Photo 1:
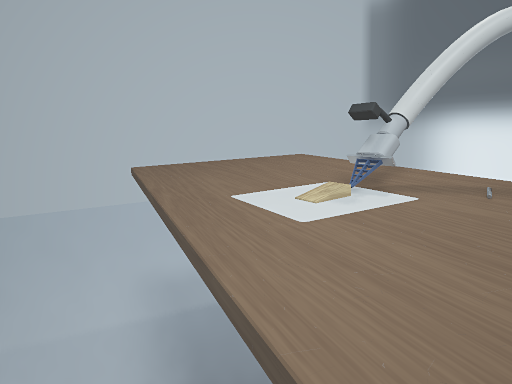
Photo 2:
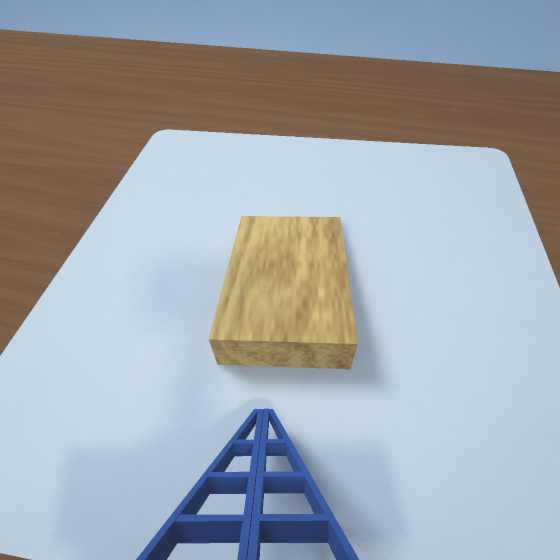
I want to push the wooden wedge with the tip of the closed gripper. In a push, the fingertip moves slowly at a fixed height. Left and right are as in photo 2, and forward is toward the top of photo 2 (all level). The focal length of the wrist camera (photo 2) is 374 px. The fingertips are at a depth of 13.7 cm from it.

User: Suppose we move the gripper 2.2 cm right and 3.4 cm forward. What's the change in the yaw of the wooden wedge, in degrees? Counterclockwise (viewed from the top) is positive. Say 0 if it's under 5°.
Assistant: 10

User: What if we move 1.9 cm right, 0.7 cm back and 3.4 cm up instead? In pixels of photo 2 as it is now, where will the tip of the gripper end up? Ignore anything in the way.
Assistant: (321, 394)
